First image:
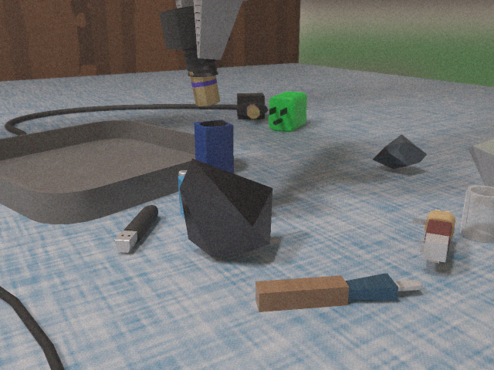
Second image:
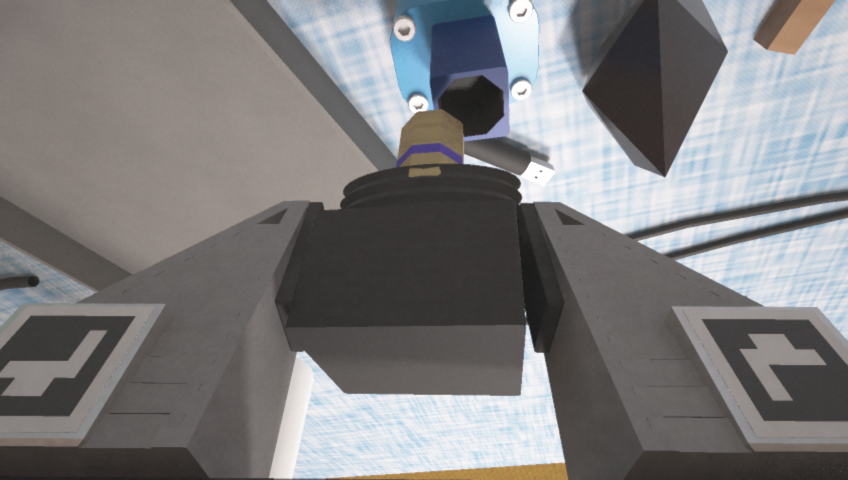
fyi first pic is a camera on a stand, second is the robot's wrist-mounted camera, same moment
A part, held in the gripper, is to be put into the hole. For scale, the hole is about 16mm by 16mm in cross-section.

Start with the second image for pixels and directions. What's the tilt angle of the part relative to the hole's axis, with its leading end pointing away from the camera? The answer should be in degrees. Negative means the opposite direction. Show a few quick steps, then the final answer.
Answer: If it were straight, the part would be seen about 31° from end-on
It's seen about 40° from end-on
Its back end leans 40 - 31 = 9° away from the camera, so its leading end points towards the camera
=> -9
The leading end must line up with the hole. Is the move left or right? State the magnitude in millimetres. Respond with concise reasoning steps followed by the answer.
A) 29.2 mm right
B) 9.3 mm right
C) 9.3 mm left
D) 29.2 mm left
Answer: Leading end at (433, 133), hole at (471, 107)
Gap along the axis ≈ 10.5 mm
Pushed straight in, it lands at (433, 111)
Its miss has a component of 37.5 px left
Scale that way ≈ 4.03 px/mm
Offset = 37.5 / 4.03 = 9.3 mm
=> B
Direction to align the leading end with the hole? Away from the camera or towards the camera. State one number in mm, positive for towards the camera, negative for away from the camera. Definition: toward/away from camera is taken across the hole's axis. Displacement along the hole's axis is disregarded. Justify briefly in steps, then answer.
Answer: The second image: leading end at (433, 133), hole at (471, 107)
The first image: leading end at (208, 103), hole at (213, 123)
Let g be the gap along the axis, d the offset away from the second image's camera, and s the offset to the right in the second image
s ≈ -9.3 mm
In the second image it looks 4.5 mm out along the axis: 0.48 g + 0.88 d + 0.08 s = 4.5
In the first image it looks 12.1 mm out along the axis: 0.98 g - 0.06 d - 0.2 s = 12.1
Solving: g = 10.5 mm, d = 0.3 mm
=> 0.3
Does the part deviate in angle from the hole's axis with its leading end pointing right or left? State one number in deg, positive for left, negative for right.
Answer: -3
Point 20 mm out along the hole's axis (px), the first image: (212, 89)
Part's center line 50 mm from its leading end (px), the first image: (192, 17)
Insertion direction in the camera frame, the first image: [0.00, 0.95, 0.33]
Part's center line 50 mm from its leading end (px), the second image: (419, 333)
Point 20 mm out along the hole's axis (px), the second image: (475, 153)
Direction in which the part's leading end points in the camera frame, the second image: [0.06, -0.80, 0.59]
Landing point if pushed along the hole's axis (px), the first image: (208, 120)
